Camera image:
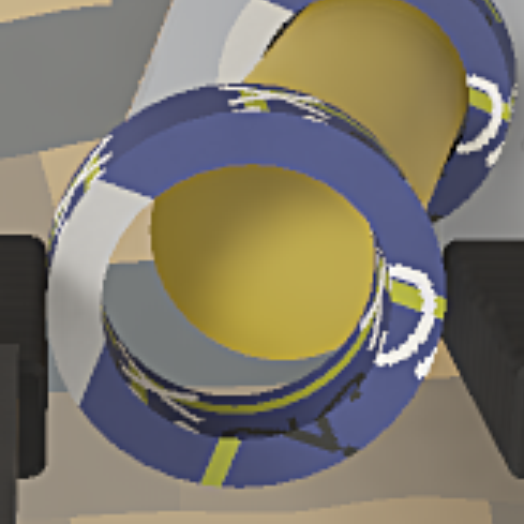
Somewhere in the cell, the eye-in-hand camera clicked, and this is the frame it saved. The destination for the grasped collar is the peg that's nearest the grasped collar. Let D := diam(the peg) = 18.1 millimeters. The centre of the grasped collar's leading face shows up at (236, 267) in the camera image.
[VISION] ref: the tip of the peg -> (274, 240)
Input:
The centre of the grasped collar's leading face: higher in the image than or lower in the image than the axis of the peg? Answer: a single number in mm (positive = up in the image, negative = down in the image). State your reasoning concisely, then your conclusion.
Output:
Leading end at (236, 267), peg at (274, 240)
Gap along the axis ≈ 3.9 mm
Pushed straight on, it lands at (247, 250)
Its miss has a component of 11.5 px down in the image
Scale that way ≈ 13.44 px/mm
Offset = 11.5 / 13.44 = 0.9 mm
Answer: -0.9
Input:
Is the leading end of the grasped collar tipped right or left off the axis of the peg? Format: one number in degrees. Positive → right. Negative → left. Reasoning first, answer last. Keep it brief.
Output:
Leading end at (236, 267)
10 mm back along its center line: (250, 317)
If it were straight, that would be at (205, 316)
The difference has a component of 43.9 px right
At about 15.19 px/mm, that's 43.9 / 15.19 = 2.9 mm
Its rear end leans asin(2.9 / 10) = 17° that way, so its leading end points left
Answer: -17
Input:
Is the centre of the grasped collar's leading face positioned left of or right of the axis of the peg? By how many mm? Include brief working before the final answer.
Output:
Leading end at (236, 267), peg at (274, 240)
Gap along the axis ≈ 3.9 mm
Pushed straight on, it lands at (247, 250)
Its miss has a component of 26.3 px left
Scale that way ≈ 13.93 px/mm
Offset = 26.3 / 13.93 = 1.9 mm
Answer: left, 1.9 mm
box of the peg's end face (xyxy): [150, 116, 401, 359]
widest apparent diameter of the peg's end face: 255 px
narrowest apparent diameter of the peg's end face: 238 px
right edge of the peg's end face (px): (401, 249)
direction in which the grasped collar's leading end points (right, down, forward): [-0.06, -0.33, 0.94]
